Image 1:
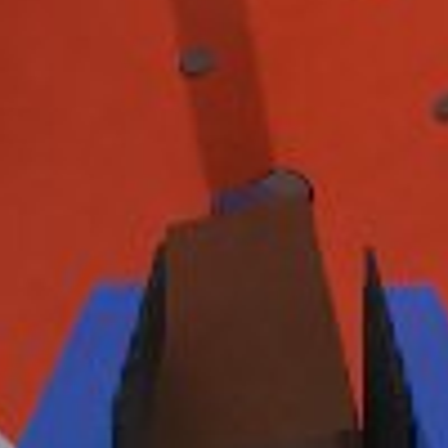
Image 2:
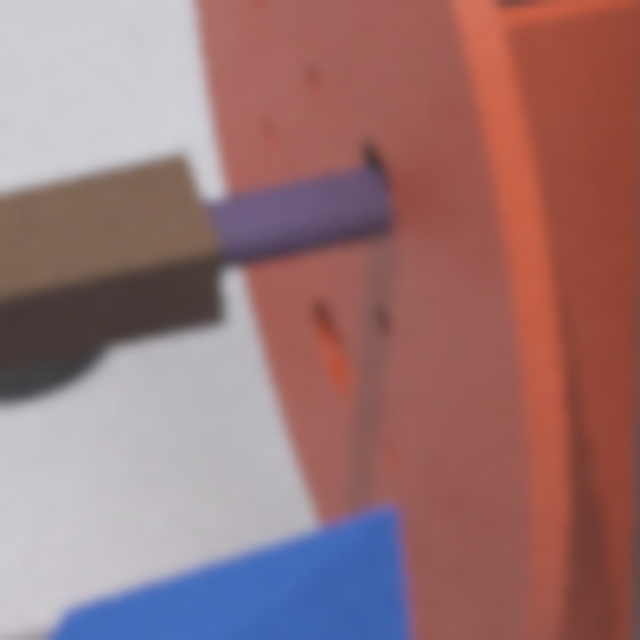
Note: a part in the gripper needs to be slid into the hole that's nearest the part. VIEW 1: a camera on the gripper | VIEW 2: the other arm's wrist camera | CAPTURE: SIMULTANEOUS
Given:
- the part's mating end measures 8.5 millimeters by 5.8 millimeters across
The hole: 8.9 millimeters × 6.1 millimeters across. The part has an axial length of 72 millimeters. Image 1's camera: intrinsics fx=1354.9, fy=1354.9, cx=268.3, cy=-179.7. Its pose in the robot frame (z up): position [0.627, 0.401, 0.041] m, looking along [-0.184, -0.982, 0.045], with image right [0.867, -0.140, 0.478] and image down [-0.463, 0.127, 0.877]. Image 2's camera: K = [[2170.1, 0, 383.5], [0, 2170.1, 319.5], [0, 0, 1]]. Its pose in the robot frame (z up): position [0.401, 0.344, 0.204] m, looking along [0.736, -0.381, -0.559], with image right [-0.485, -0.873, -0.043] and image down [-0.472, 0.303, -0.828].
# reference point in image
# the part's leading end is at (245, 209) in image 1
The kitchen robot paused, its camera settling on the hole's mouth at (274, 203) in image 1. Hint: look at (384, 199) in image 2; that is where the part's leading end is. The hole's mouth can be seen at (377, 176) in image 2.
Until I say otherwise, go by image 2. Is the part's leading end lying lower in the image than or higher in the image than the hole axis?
lower
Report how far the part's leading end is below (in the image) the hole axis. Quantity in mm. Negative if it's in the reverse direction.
+3
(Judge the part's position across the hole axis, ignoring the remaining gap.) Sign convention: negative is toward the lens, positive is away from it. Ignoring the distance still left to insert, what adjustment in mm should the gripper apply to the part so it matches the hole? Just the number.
2
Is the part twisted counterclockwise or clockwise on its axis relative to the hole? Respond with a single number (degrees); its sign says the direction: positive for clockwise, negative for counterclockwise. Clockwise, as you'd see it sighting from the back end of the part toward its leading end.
+15
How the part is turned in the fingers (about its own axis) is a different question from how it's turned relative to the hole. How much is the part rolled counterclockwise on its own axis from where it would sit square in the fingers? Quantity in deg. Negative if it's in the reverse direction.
+14
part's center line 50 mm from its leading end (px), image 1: (259, 390)
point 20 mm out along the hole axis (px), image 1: (279, 267)
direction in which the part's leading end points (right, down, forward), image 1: [-0.04, 0.00, 1.00]
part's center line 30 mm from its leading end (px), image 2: (105, 259)
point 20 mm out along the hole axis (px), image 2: (195, 213)
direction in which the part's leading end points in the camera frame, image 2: [0.96, -0.22, 0.20]
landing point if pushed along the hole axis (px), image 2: (386, 199)
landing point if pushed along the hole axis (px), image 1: (245, 208)
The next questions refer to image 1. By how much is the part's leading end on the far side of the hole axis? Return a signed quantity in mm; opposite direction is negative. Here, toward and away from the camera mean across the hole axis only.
0
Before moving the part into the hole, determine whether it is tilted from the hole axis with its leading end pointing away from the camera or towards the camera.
away
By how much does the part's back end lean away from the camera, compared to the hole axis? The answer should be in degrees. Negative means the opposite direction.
-2
